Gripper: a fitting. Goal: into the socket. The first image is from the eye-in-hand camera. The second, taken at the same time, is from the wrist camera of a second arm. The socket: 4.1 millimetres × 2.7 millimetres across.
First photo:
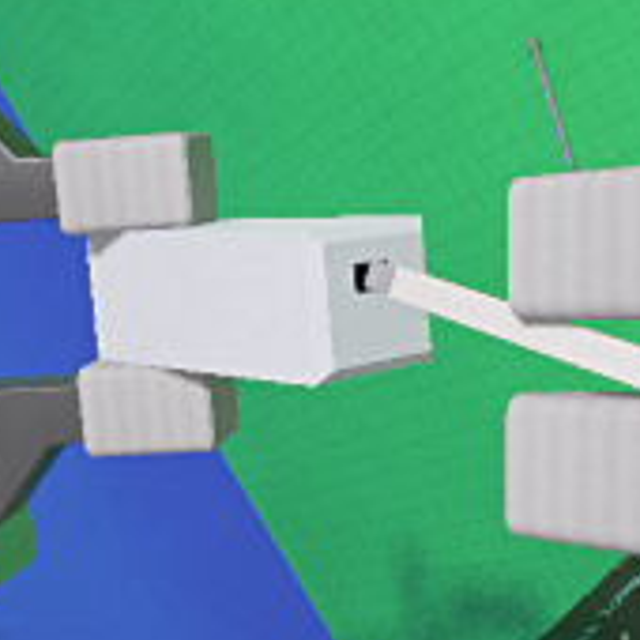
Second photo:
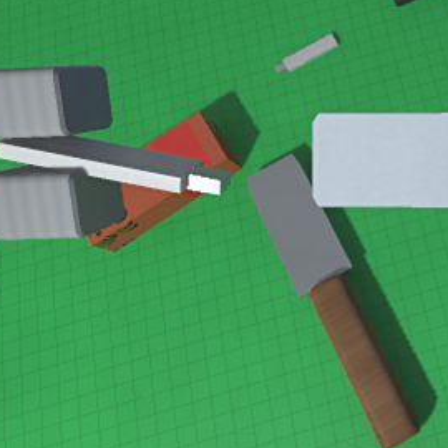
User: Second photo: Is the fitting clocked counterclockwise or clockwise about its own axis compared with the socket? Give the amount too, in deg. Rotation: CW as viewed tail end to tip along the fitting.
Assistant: Hard to tell from this view: probably between 45 deg clockwise and 16 deg clockwise. I'd look again from closer, or from another side.

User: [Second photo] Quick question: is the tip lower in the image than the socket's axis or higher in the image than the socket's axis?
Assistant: lower

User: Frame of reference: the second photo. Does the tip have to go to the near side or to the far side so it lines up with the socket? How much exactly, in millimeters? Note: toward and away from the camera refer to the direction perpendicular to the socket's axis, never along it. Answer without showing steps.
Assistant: 9.4 mm to the far side

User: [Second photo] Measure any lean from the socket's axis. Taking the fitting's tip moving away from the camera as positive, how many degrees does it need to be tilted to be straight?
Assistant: -3°

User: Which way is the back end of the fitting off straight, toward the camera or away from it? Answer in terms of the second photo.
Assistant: Toward the camera, by 3°.

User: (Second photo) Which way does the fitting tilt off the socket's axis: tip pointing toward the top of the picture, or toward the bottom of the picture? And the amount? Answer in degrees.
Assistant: 11 deg down

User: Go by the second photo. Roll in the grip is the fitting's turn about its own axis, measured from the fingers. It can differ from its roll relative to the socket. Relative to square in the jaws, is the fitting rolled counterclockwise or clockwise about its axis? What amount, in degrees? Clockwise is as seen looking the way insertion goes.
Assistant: Hard to tell from this view: somewhere between 31 deg clockwise and 2 deg clockwise. I'd look again from closer, or from another side.
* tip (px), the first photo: [384, 277]
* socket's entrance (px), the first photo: [371, 276]
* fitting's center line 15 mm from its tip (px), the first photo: [497, 316]
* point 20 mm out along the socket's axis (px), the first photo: [513, 280]
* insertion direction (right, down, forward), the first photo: [-0.68, -0.05, 0.73]
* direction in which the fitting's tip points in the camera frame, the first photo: [-0.65, -0.24, 0.72]
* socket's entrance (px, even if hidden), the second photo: [323, 172]
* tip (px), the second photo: [225, 183]
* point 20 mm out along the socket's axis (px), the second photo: [214, 172]
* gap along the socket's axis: 13.3 mm
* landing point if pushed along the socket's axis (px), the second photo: [305, 183]
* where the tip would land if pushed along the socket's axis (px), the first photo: [294, 274]
